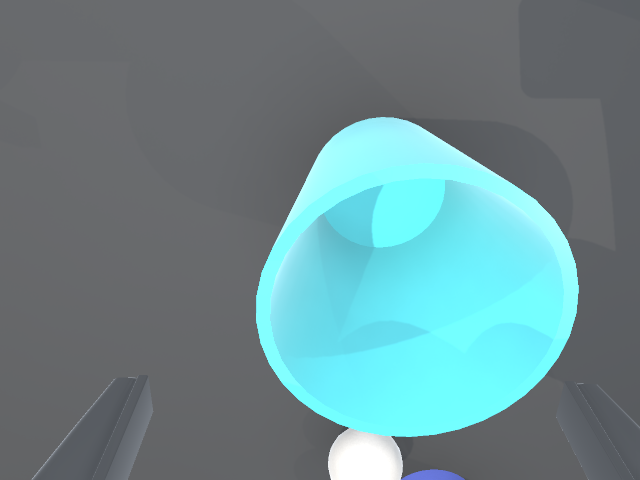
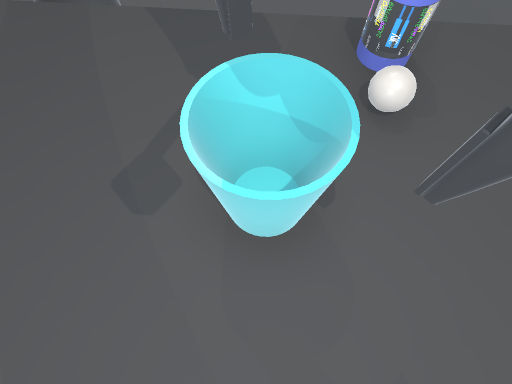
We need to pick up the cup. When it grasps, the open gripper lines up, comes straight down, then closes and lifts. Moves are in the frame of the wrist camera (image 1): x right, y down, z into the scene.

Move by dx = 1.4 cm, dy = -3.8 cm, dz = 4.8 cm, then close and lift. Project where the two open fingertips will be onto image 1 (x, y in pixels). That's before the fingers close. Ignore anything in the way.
[237, 234] and [540, 238]

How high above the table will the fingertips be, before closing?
4.5 cm

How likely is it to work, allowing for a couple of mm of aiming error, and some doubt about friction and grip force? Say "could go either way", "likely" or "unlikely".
likely

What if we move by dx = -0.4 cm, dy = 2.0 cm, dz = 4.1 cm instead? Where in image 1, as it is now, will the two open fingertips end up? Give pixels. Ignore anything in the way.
[176, 422] and [491, 426]
